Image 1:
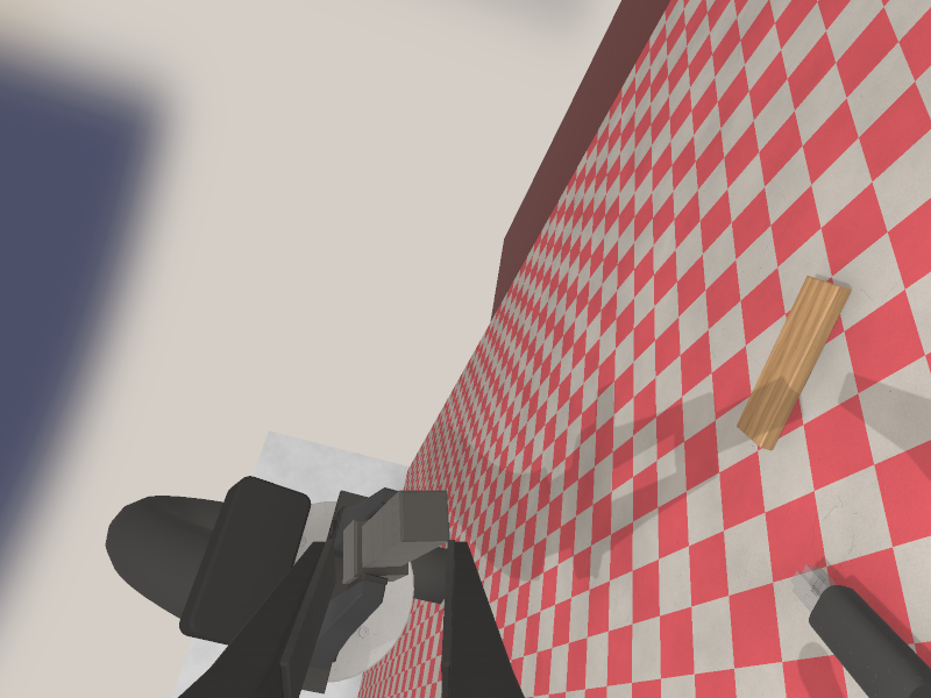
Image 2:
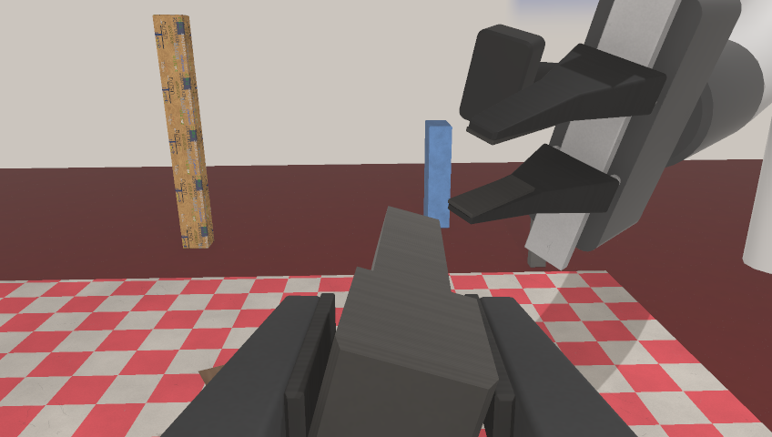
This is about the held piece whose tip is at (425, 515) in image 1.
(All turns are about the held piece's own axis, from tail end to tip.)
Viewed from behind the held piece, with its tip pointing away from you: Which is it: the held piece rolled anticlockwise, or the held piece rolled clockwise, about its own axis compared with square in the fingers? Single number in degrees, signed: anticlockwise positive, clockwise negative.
-15.1
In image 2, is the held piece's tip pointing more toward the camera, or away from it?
away
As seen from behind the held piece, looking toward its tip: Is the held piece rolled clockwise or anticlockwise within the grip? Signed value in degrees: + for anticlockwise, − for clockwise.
-15.1
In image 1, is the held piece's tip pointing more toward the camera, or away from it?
toward
